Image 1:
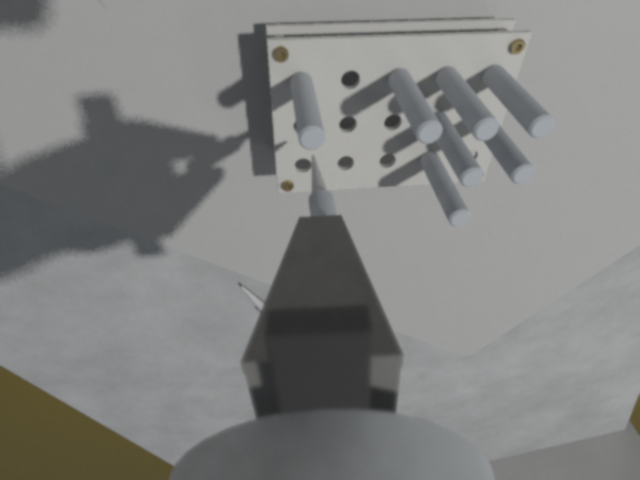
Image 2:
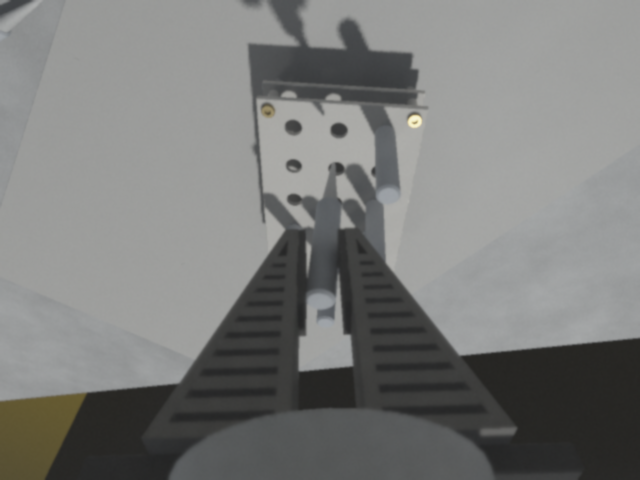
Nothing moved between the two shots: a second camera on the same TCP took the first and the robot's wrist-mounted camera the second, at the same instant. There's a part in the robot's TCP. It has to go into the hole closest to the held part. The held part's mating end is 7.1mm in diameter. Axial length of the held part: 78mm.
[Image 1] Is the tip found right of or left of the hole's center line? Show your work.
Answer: Tip at (313, 156), hole at (302, 126)
Gap along the axis ≈ 23.8 mm
Pushed straight in, it lands at (308, 128)
Its miss has a component of 5.5 px right
Scale that way ≈ 2.09 px/mm
Offset = 5.5 / 2.09 = 2.6 mm
Answer: Right
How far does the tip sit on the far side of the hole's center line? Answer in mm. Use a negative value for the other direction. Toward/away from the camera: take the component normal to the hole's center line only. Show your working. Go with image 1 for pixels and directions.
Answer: Image 1: tip at (313, 156), hole at (302, 126)
Image 2: tip at (333, 163), hole at (338, 130)
Let g be the gap along the axis, d the offset away from image 1's camera, and s the offset to the right in image 1
s ≈ 2.6 mm
In image 1 it looks 13.0 mm out along the axis: 0.49 g + 0.87 d - 0.01 s = 13.0
In image 2 it looks -1.1 mm across the axis (right is positive): -0.99 d + 0.16 s = -1.1
Solving: g = 23.9 mm, d = 1.5 mm
Answer: 1.5
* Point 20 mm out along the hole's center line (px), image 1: (305, 149)
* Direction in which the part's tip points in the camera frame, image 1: [-0.11, -0.69, 0.72]
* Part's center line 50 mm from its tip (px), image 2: (325, 240)
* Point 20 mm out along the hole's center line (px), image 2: (336, 153)
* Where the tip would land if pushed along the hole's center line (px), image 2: (336, 135)
